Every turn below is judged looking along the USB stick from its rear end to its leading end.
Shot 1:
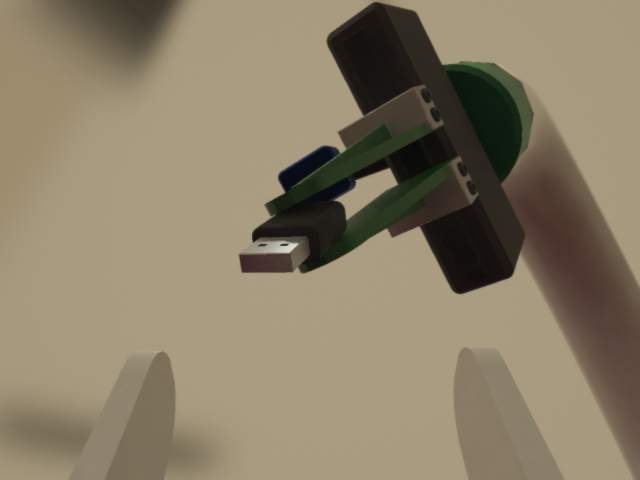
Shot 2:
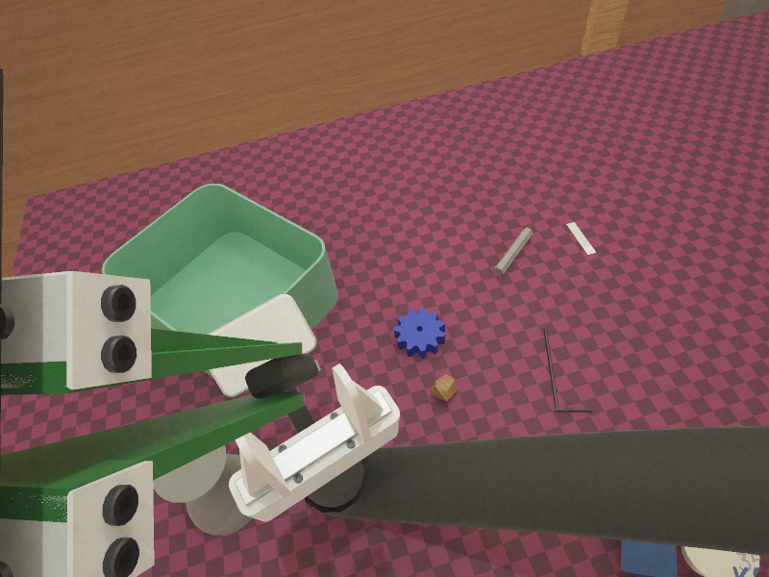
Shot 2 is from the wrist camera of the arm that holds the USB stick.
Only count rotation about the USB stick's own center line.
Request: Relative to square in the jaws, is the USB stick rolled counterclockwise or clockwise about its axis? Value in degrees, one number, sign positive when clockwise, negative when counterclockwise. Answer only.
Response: -23
